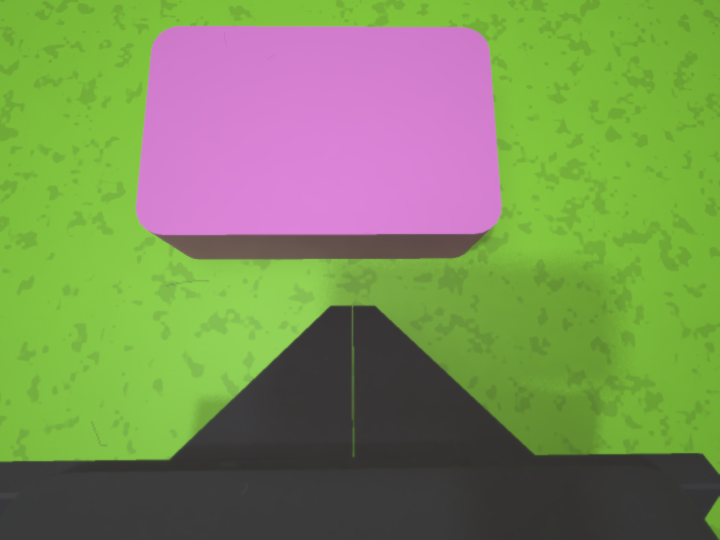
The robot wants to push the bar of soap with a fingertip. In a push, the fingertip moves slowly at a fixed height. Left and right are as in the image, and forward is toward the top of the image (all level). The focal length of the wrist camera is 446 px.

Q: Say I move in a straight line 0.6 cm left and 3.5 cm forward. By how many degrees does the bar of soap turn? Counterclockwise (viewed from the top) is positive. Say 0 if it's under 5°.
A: 0

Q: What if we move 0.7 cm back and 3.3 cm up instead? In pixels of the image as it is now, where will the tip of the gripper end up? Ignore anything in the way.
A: [352, 345]

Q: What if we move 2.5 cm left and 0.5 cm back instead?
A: [253, 344]

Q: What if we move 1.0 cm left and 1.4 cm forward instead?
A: [314, 267]
